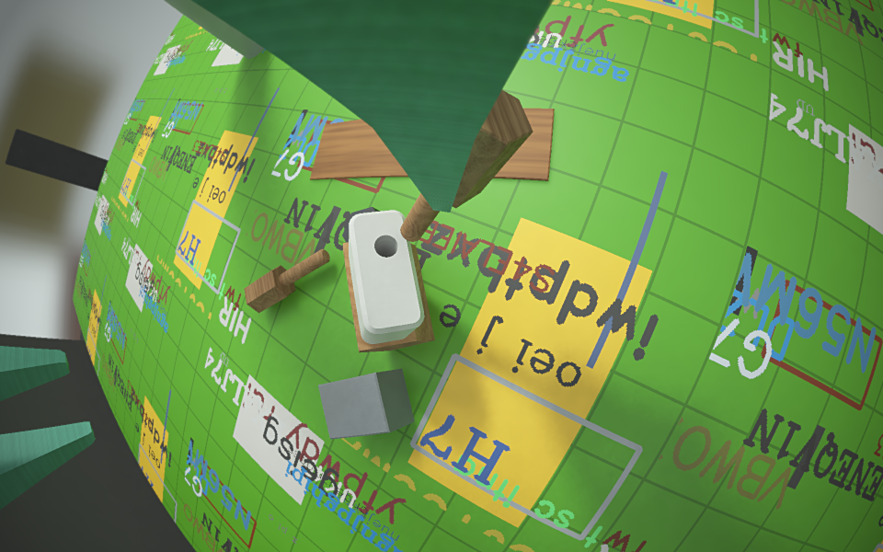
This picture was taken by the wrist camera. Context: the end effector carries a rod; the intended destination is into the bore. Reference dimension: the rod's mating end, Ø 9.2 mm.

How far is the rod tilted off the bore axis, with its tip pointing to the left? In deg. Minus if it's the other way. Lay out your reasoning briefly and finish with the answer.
Tip at [410, 232]
50 mm back along its center line: [460, 157]
If it were straight, that would be at [439, 164]
The difference has a component of 18.0 px to the right
At about 3.45 px/mm, that's 18.0 / 3.45 = 5.2 mm
Its rear end leans asin(5.2 / 50) = 6° that way, so its tip points to the left
Answer: 6
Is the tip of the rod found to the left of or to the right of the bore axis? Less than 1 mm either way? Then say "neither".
Right
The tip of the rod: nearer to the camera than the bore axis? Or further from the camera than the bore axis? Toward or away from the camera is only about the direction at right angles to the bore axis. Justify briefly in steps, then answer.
Tip at [410, 232], bore at [386, 246]
Gap along the axis ≈ 2.4 mm
Pushed straight in, it lands at [409, 234]
Its miss has a component of 18.2 px further from the camera
Scale that way ≈ 2.27 px/mm
Offset = 18.2 / 2.27 = 8.0 mm
Answer: Further
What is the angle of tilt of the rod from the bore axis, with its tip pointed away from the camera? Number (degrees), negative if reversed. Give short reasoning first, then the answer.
Tip at [410, 232]
50 mm back along its center line: [460, 157]
If it were straight, that would be at [439, 164]
The difference has a component of 15.2 px further from the camera
At about 2.71 px/mm, that's 15.2 / 2.71 = 5.6 mm
Its rear end leans asin(5.6 / 50) = 6° that way, so its tip points nearer to the camera
Answer: -6
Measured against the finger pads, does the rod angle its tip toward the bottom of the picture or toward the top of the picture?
Down
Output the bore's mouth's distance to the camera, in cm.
15.0 cm
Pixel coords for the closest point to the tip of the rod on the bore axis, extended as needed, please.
[386, 243]
